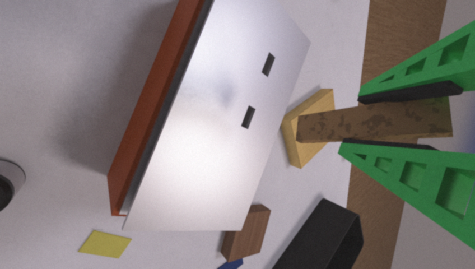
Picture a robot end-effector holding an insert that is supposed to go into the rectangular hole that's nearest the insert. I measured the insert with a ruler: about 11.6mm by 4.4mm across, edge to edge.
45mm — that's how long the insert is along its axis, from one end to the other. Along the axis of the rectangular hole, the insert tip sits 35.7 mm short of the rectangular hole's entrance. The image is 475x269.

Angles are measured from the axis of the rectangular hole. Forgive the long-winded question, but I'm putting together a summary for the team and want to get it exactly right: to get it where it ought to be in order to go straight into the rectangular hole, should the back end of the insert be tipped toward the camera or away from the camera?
Toward
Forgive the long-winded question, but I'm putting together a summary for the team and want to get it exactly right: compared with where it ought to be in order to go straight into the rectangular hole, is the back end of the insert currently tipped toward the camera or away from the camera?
Away
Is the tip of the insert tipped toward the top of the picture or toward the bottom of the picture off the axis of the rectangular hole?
Down
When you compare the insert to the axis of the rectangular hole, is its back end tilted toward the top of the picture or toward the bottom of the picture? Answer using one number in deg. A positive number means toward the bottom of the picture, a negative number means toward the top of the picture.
-15
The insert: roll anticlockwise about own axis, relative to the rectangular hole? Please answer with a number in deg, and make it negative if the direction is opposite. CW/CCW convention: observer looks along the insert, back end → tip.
0
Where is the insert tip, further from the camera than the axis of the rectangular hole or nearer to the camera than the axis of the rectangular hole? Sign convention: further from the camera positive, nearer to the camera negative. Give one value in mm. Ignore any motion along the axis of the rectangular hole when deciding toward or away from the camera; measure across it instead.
0.8
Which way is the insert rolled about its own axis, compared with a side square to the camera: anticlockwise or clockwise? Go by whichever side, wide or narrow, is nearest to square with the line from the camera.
Clockwise
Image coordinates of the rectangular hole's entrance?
(248, 117)
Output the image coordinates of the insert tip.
(299, 129)
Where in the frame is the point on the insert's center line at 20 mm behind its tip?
(348, 124)
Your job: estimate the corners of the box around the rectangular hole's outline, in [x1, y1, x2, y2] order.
[240, 105, 255, 129]
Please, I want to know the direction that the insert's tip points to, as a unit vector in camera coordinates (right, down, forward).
[-0.67, 0.07, 0.74]
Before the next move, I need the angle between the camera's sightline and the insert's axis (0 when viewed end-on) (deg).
60 degrees
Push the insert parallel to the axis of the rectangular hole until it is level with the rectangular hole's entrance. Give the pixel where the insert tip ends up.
(249, 119)
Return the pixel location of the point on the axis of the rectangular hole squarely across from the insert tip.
(299, 126)
